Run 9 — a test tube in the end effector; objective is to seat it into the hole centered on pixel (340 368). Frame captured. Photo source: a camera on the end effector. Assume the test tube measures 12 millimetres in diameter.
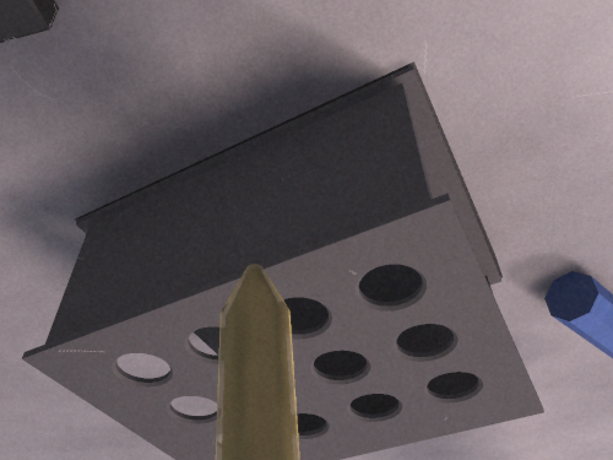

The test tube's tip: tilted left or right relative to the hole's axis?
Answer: left
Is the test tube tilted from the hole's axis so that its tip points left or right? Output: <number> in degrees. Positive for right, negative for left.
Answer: -4
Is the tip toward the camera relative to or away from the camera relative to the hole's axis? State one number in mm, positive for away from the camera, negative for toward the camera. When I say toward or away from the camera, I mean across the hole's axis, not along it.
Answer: -38
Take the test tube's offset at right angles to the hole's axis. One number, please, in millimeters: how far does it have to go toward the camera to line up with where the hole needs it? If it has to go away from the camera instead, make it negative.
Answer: -38 mm
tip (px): (254, 269)
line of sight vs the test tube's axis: 48°
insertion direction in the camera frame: [0.00, -0.72, 0.70]
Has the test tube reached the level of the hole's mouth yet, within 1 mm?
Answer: no
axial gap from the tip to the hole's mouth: 3 mm
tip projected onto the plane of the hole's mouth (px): (255, 255)
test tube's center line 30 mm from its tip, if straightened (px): (243, 416)
